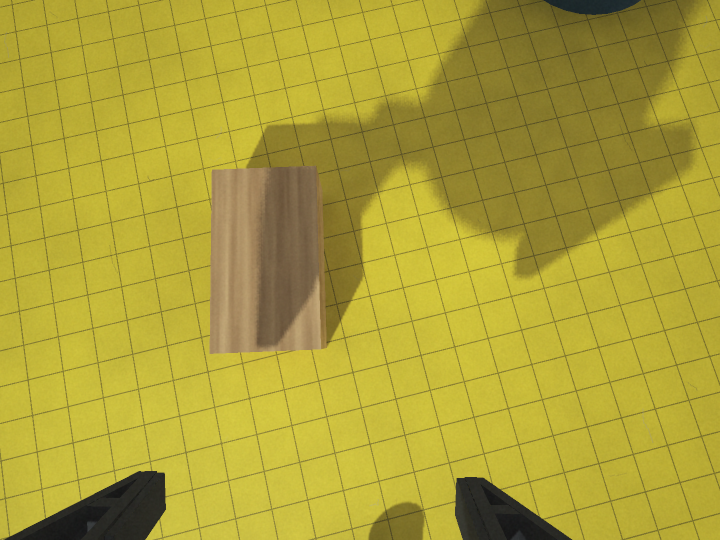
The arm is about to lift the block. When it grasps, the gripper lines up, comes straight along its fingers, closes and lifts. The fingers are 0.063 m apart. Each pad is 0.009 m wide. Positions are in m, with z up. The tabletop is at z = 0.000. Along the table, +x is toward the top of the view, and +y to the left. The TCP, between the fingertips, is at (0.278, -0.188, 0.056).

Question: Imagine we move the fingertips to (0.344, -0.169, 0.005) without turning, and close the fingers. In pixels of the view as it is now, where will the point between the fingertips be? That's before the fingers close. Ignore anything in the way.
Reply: (277, 243)

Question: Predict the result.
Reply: It's held firmly, and lifts cleanly.
